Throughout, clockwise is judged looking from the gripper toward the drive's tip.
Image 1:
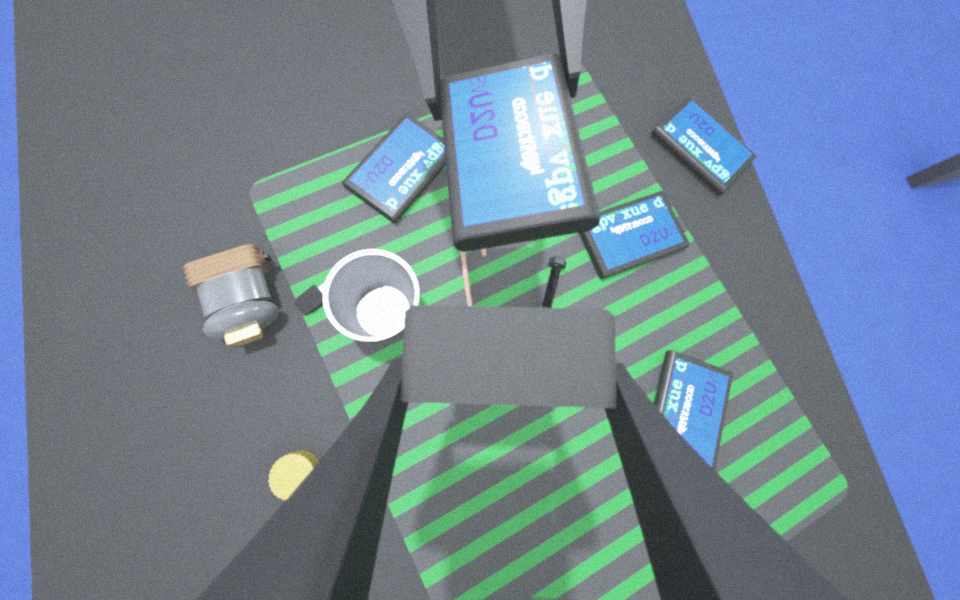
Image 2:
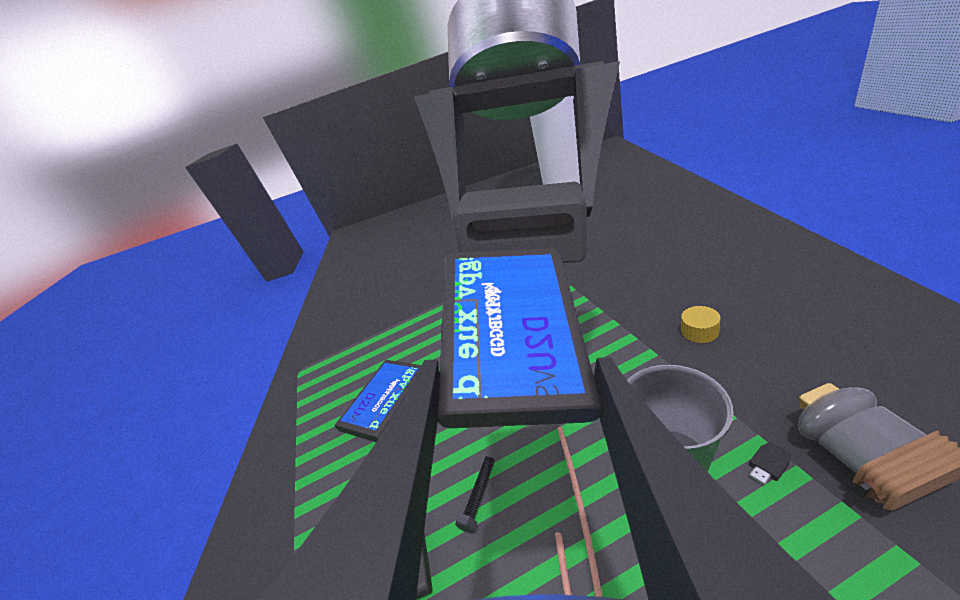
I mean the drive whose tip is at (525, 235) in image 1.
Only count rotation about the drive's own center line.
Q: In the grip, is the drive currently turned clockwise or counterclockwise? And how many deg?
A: 0 degrees

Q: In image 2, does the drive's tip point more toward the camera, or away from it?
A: Away
